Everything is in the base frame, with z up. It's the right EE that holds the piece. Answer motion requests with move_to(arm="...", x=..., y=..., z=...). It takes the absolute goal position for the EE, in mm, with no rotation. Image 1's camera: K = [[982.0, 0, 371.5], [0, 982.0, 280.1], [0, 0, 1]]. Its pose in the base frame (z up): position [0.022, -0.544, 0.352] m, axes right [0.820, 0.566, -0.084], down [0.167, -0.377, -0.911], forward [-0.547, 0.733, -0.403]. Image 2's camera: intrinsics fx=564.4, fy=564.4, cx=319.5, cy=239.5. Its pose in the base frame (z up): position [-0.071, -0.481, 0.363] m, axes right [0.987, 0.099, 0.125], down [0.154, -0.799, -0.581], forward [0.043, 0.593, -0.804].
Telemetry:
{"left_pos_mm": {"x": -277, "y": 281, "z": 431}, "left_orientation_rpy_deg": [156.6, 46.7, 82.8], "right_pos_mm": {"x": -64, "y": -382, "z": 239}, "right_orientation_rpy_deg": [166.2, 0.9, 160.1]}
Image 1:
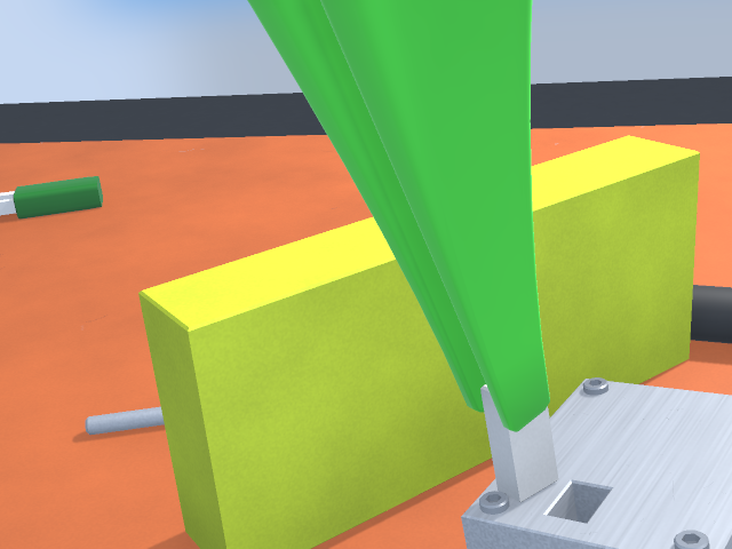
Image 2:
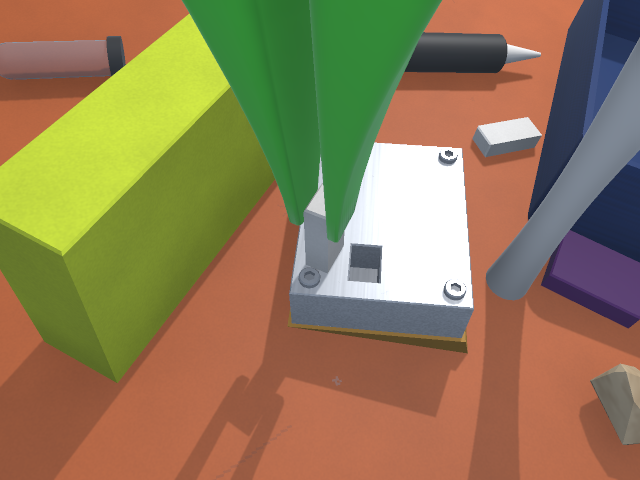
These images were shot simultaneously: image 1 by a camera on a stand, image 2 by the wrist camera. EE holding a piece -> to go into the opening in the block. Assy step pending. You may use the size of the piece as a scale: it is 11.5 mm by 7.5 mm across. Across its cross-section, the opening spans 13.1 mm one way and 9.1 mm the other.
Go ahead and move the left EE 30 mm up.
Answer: move_to(arm="left", x=-277, y=281, z=461)
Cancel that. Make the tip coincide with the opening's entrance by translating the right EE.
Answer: move_to(arm="right", x=-52, y=-383, z=240)
